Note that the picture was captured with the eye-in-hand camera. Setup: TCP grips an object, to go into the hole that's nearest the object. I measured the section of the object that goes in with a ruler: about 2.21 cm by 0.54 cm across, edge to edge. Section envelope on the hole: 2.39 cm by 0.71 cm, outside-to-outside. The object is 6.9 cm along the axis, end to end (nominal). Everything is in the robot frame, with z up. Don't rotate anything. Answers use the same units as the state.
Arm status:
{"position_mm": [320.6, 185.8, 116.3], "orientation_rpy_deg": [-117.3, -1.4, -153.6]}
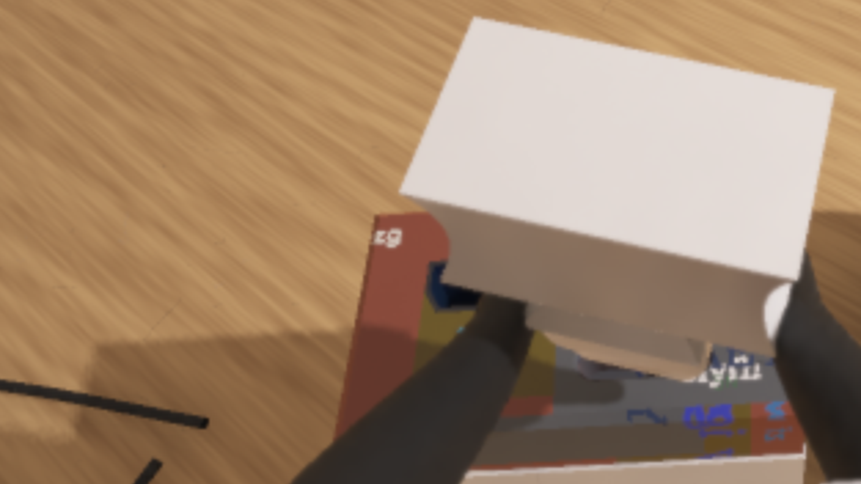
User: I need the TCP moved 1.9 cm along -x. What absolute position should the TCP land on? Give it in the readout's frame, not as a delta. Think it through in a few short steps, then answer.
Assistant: Now at [320.6, 185.8, 116.3]
Move by [-19.0, 0.0, 0.0]
x: 320.6 - 19.0 = 301.6
y: 185.8 + 0.0 = 185.8
z: 116.3 + 0.0 = 116.3
So: [301.6, 185.8, 116.3]
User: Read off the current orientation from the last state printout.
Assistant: [-117.3, -1.4, -153.6]
